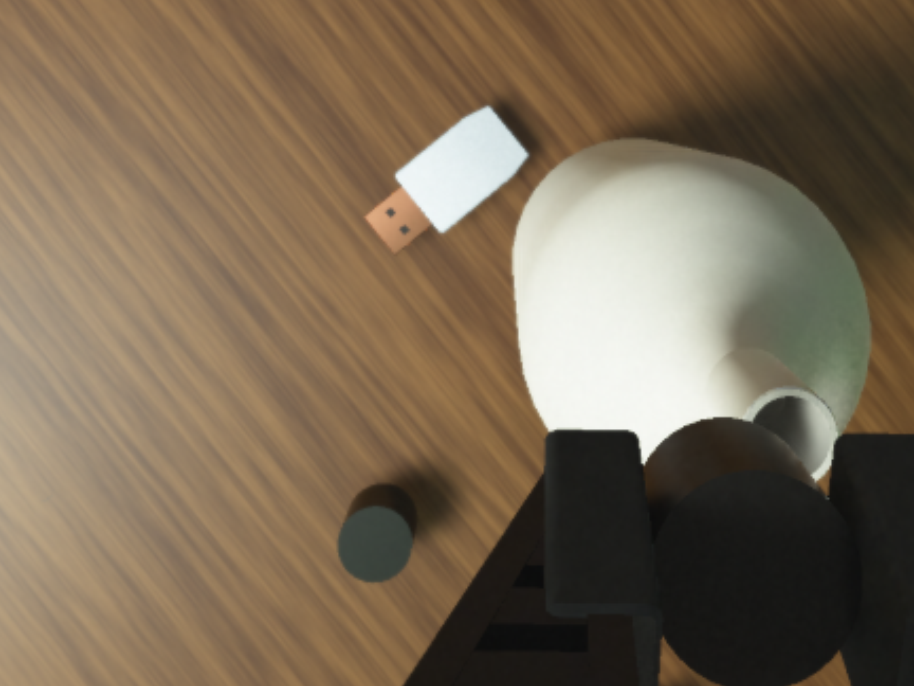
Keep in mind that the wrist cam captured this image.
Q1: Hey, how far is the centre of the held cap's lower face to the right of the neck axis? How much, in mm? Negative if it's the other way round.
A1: -12.3
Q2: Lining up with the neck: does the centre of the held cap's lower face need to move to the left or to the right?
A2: right
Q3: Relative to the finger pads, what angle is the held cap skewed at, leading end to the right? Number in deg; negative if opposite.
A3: 0
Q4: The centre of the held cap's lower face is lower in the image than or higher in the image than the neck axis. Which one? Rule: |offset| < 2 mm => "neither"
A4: neither
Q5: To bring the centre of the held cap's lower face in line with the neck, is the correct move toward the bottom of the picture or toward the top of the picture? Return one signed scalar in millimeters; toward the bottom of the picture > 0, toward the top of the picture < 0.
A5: 0.5
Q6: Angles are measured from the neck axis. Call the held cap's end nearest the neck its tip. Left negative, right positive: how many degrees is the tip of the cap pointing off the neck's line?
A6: 2°
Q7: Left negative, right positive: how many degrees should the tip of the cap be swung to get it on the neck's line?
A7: -2°
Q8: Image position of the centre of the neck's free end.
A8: (789, 438)
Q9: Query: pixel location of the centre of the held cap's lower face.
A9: (722, 509)
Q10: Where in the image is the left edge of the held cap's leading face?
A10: (632, 509)
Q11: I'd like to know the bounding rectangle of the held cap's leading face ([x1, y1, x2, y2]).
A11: [632, 416, 813, 603]
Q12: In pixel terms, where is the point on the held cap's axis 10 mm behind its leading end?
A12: (744, 556)
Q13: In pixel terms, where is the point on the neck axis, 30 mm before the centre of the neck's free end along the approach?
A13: (893, 556)
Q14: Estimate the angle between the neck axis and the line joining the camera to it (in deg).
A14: 24
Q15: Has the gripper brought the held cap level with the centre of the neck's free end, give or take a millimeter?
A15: no
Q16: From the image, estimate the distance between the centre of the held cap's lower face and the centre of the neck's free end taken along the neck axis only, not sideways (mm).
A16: 20.5
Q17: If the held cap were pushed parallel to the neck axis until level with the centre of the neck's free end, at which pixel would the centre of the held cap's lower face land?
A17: (682, 436)
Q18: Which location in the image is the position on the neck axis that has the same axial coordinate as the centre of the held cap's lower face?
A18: (853, 511)
